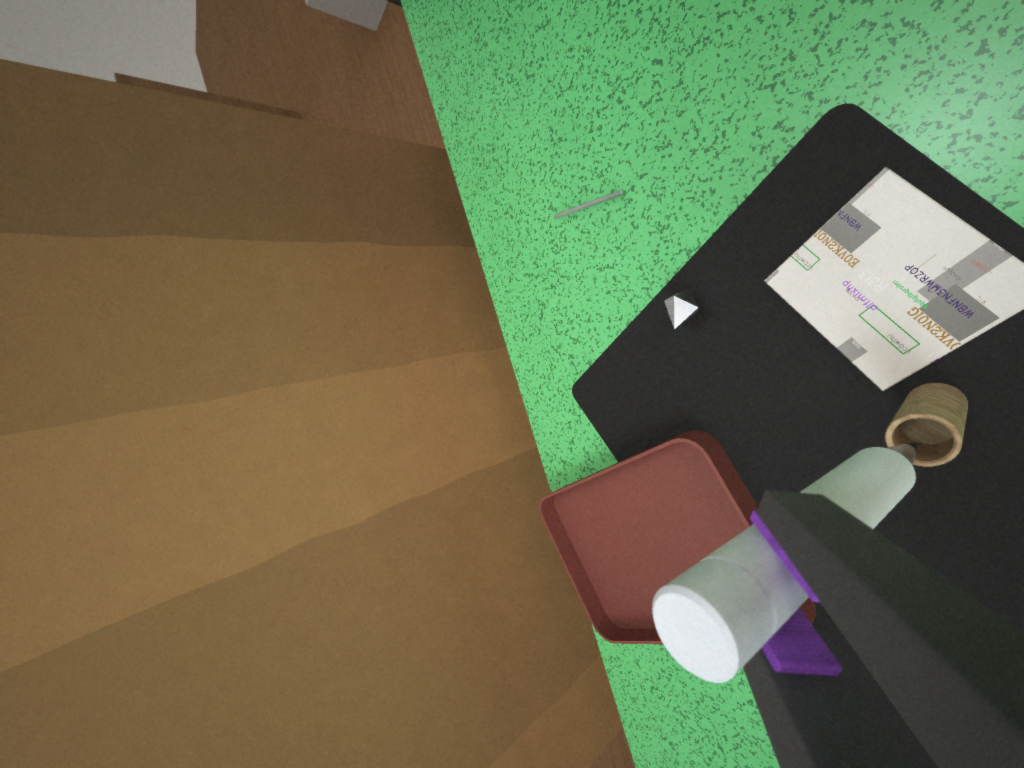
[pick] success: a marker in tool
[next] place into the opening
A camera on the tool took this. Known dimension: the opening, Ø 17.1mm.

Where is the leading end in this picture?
[913, 444]
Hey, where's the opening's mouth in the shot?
[921, 440]
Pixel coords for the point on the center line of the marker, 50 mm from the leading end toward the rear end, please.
[868, 482]
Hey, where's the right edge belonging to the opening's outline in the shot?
[952, 448]
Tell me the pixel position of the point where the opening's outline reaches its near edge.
[929, 419]
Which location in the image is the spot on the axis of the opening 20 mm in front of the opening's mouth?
[915, 456]
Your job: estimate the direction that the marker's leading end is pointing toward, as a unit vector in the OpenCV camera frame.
[0.81, -0.16, 0.56]
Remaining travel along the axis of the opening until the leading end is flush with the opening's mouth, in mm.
11.4 mm
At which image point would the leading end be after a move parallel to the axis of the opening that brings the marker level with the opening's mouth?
[917, 436]
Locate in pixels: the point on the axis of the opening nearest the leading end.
[918, 449]
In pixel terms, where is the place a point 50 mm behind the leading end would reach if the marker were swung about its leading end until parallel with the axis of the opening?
[892, 494]
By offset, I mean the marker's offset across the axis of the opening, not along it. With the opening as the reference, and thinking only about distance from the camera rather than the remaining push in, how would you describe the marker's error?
Closer to the camera than the target
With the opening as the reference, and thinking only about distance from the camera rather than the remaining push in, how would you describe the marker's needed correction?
Further from the camera
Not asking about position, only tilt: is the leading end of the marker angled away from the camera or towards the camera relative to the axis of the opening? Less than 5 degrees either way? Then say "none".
none
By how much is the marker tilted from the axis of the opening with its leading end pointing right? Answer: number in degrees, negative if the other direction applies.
7
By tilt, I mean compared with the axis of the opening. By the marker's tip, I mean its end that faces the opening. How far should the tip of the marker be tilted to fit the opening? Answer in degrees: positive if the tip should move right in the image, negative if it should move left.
-7°
